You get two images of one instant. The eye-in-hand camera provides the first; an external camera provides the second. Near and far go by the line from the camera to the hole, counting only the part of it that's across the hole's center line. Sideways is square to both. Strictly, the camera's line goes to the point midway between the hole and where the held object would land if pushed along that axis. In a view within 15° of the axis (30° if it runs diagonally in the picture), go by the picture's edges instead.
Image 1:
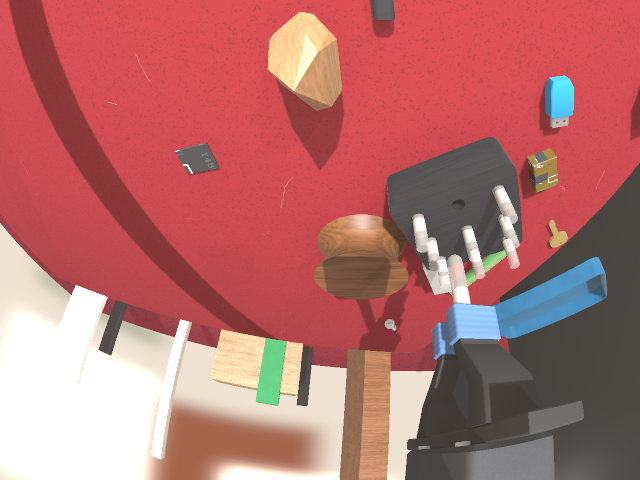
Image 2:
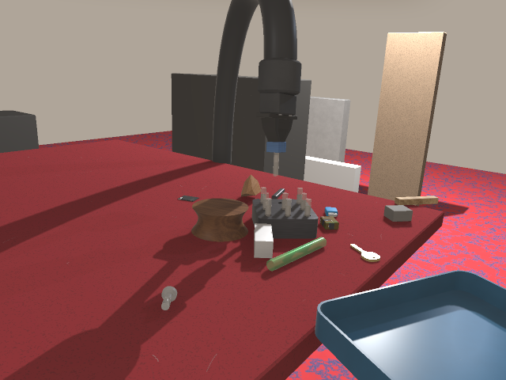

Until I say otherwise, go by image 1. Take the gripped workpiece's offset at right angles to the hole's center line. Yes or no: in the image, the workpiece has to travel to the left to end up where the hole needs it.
No
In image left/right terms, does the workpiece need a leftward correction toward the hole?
No
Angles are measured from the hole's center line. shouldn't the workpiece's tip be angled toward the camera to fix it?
yes
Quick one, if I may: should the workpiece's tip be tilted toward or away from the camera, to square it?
Toward
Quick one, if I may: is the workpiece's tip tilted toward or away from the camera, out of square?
Away
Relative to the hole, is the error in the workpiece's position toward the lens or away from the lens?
Toward the lens
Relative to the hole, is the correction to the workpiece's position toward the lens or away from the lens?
Away from the lens
